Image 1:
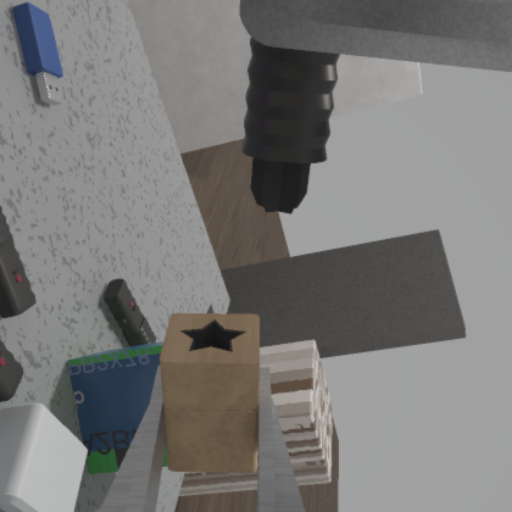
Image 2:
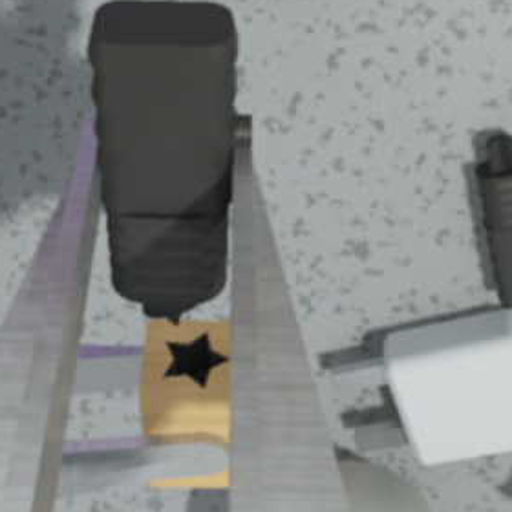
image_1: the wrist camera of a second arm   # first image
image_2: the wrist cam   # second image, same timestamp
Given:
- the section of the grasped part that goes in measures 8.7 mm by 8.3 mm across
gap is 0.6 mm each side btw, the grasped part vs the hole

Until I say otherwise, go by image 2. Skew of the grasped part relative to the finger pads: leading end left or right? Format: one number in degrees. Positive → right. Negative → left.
0
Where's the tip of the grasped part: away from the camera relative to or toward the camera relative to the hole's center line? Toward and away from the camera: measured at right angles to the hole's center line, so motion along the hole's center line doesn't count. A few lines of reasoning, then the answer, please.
Image 2: leading end at (170, 308), hole at (194, 359)
Image 1: leading end at (277, 208), hole at (212, 336)
Let g be the gap along the axis, d the offset away from image 2's camera, and s the offset to the right in image 2
s ≈ -3.1 mm
In image 2 it looks 7.1 mm out along the axis: 0.63 g + 0.78 d + 0.01 s = 7.1
In image 1 it looks 19.5 mm out along the axis: 0.87 g - 0.02 d + 0.5 s = 19.5
Solving: g = 24.0 mm, d = -10.2 mm
Answer: Toward
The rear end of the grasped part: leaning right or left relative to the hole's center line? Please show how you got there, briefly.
Leading end at (170, 308)
30 mm back along its center line: (166, 152)
If it were straight, that would be at (157, 142)
The difference has a component of 8.3 px right
At about 8.22 px/mm, that's 8.3 / 8.22 = 1.0 mm
Its rear end leans asin(1.0 / 30) = 2° that way, so its leading end points left
Answer: Right
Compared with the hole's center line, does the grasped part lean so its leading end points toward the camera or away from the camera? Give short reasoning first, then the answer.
If it were straight, the grasped part would be seen about 42° from end-on
It's seen about 38° from end-on
Its rear end leans 42 - 38 = 4° toward the camera, so its leading end points away from the camera
Answer: Away
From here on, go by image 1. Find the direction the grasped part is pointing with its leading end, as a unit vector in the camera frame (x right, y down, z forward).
[-0.08, 0.87, 0.49]
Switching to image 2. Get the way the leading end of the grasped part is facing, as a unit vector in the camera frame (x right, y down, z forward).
[-0.02, 0.77, 0.64]
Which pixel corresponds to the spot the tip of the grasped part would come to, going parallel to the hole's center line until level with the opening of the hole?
(178, 413)
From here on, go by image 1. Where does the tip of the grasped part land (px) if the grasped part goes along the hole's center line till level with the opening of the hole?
(272, 343)
